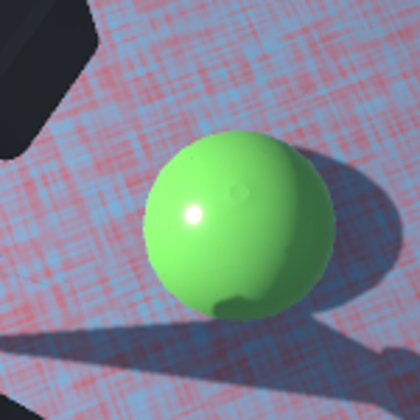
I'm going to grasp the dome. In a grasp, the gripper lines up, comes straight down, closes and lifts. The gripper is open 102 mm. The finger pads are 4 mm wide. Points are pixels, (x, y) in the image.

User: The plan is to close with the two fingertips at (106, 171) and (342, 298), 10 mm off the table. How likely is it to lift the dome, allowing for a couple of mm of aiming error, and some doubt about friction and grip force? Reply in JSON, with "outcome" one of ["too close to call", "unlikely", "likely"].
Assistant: {"outcome": "likely"}
